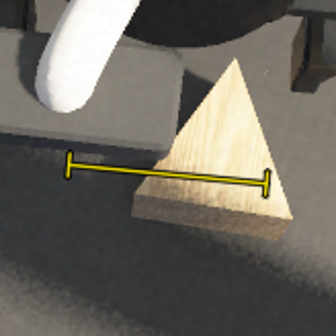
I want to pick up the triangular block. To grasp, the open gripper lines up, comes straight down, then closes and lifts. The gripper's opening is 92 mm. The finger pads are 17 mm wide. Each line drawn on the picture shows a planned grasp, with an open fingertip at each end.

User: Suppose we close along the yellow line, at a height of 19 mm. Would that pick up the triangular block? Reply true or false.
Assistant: false
